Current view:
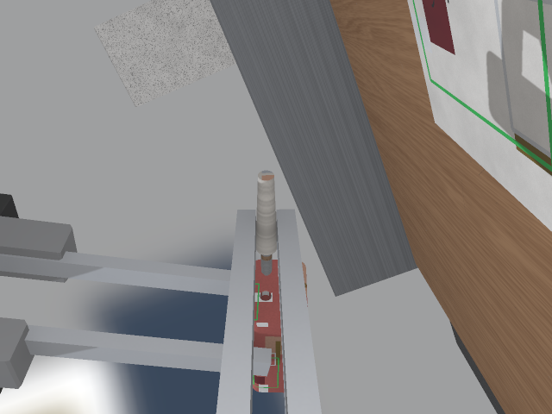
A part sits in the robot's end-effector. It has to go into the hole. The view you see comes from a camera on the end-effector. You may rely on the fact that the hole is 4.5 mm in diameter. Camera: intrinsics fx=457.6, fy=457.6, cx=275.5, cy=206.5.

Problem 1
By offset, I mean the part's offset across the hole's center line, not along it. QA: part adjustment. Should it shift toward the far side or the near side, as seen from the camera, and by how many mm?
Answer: Near side, 3 mm
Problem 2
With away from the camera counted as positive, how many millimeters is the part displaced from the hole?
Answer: 3 mm
